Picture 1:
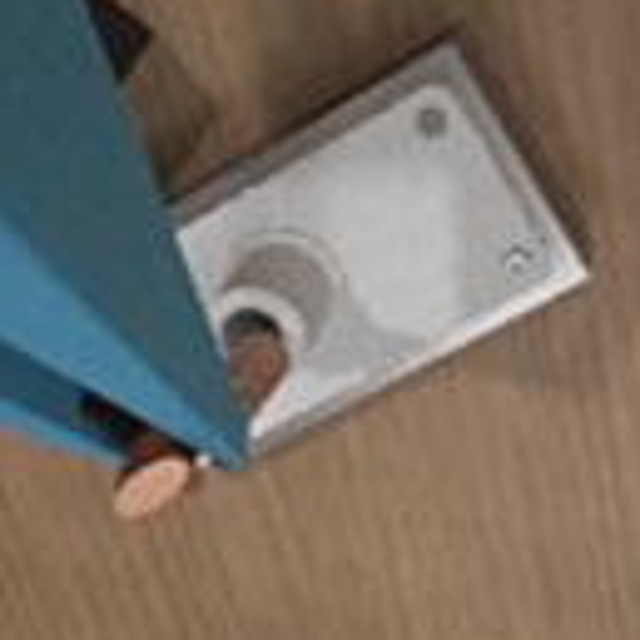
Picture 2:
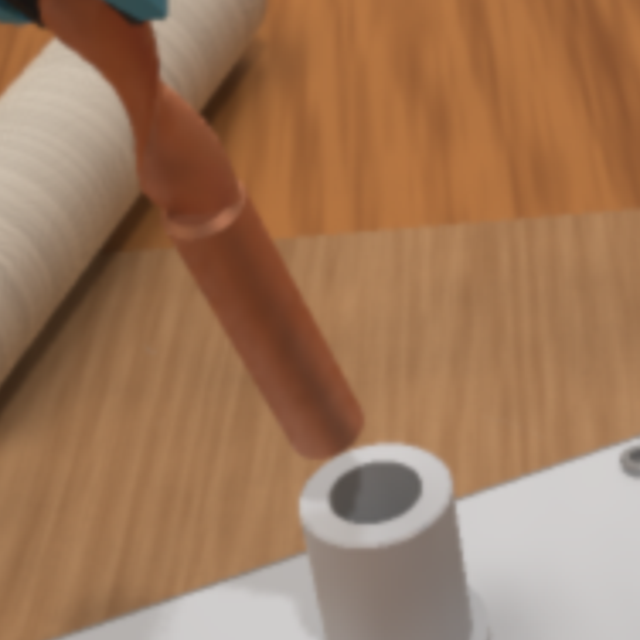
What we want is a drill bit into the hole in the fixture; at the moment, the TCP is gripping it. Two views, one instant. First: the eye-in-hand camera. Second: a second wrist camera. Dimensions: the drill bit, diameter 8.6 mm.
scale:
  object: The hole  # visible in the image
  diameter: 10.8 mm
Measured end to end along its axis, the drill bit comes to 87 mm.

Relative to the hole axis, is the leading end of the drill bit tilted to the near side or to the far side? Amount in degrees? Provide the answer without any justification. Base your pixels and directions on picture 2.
11° to the far side
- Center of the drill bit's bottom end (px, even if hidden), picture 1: (263, 359)
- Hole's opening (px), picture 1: (253, 339)
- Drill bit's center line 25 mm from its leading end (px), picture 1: (240, 385)
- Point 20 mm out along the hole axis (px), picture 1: (220, 389)
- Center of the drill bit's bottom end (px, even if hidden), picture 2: (329, 432)
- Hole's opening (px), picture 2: (375, 492)
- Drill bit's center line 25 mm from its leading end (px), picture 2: (250, 290)
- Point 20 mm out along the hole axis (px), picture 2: (351, 353)
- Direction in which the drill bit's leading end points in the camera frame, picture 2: [0.18, 0.68, 0.71]
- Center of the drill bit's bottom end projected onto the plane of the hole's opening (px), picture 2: (341, 494)
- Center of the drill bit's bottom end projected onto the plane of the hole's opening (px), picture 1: (276, 337)
